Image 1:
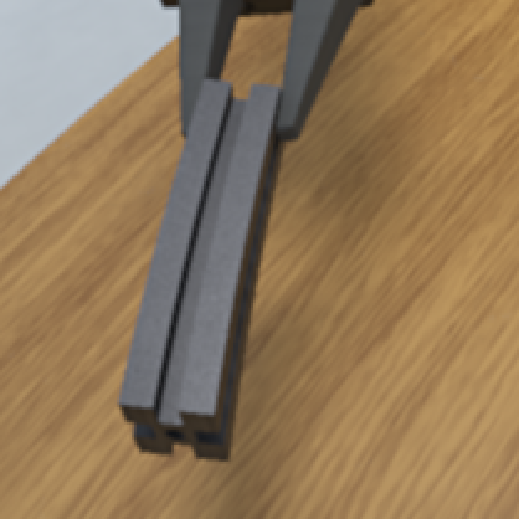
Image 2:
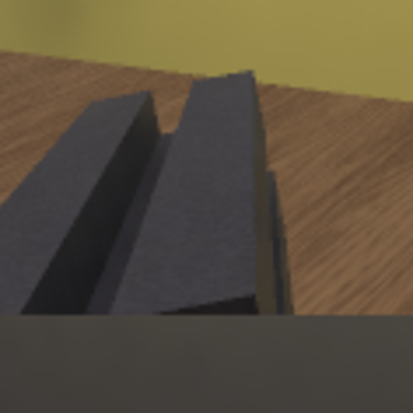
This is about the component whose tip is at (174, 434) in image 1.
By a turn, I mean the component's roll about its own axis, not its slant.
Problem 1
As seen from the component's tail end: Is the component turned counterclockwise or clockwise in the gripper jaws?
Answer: Counterclockwise

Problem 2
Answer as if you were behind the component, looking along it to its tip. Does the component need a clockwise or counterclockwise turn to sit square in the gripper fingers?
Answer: Clockwise

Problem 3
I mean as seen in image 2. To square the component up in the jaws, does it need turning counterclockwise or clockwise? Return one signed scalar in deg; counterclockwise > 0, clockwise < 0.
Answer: -11.3
